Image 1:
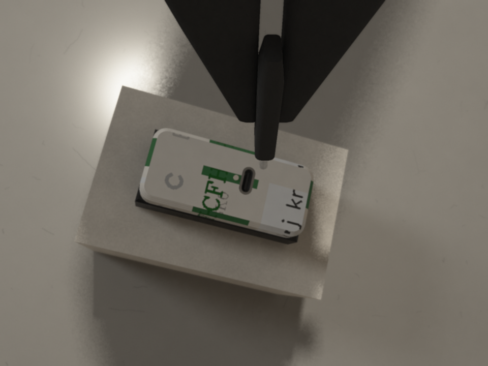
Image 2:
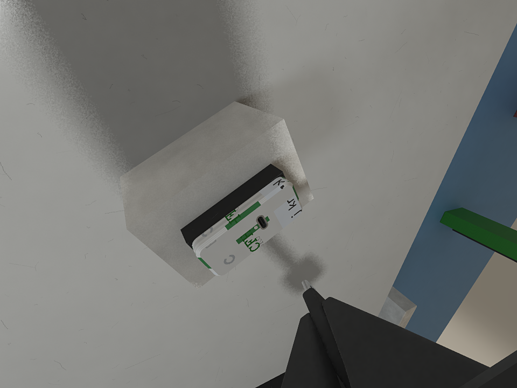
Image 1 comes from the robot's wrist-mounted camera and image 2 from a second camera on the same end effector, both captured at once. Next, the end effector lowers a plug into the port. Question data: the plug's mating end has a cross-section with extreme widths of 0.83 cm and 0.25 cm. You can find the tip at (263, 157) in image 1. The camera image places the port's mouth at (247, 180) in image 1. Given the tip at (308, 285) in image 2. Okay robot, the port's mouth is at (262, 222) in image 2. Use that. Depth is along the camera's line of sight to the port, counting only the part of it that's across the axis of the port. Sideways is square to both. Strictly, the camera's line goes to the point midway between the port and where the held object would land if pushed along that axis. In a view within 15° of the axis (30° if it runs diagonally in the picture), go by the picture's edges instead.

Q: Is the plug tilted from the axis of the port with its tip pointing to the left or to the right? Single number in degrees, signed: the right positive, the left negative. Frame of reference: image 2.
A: +11
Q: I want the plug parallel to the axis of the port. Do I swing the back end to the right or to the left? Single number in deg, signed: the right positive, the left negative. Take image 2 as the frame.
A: +11
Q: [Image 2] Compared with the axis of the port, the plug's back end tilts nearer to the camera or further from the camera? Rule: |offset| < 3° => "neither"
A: Nearer
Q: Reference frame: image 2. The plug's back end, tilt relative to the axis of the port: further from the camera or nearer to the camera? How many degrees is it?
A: Nearer, 18°
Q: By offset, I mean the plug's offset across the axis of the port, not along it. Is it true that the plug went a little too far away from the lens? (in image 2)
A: Yes
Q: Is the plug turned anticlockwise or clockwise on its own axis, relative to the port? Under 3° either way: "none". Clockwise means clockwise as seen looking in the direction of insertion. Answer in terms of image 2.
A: Anticlockwise
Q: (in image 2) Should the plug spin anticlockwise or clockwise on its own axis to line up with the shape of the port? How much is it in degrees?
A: Clockwise, 11°
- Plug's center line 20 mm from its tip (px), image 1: (266, 113)
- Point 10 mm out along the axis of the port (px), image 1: (252, 175)
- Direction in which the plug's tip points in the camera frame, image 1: [-0.01, 0.50, 0.87]
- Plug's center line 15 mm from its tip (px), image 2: (322, 314)
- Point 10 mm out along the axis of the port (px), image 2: (271, 232)
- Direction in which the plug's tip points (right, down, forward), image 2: [-0.15, -0.34, 0.93]
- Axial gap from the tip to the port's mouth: 44 mm
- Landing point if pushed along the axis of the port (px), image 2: (258, 229)
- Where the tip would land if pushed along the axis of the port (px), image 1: (235, 185)
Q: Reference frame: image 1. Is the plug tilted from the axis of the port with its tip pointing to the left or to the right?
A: Right
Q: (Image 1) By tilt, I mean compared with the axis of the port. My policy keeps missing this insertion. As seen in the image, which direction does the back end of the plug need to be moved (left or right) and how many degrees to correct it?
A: Right, 10 degrees
